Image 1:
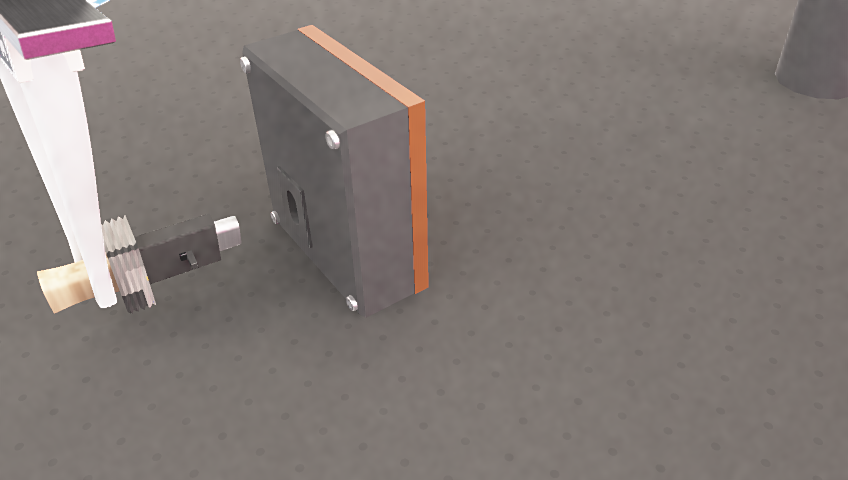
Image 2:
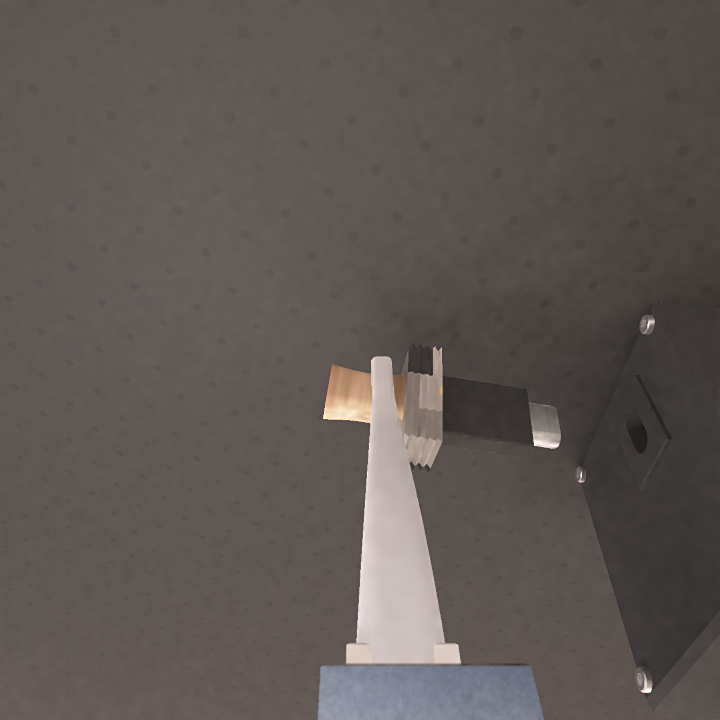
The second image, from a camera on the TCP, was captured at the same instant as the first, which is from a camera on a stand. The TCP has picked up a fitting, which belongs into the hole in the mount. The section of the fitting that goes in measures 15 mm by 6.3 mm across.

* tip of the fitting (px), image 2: [555, 427]
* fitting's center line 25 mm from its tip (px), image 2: [477, 414]
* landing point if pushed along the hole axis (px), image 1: [293, 207]
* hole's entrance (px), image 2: [636, 430]
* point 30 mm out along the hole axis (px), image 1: [226, 235]
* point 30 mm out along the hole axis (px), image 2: [540, 419]
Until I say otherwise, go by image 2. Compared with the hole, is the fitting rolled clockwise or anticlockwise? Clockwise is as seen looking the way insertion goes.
clockwise
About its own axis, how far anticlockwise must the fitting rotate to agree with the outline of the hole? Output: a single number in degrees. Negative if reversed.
12
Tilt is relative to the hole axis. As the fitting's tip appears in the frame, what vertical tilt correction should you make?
Tip tilted up
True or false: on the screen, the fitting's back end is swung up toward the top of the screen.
True
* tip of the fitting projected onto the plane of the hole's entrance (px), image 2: [636, 436]
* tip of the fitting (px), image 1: [237, 229]
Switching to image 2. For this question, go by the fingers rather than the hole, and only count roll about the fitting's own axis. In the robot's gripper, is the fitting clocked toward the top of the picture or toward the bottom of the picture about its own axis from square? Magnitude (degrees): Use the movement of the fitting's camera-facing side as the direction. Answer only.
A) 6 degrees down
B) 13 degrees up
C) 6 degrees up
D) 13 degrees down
D
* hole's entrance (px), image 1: [293, 208]
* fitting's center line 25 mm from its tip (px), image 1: [175, 250]
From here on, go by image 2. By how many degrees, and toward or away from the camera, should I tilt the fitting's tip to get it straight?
4 degrees, toward the camera.
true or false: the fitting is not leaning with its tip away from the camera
false
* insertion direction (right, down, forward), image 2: [0.99, 0.11, -0.03]
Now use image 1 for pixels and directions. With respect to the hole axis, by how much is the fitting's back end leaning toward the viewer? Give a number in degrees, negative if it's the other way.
-3
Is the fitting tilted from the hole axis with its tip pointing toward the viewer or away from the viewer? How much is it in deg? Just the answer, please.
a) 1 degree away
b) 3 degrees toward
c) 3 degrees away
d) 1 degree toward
b
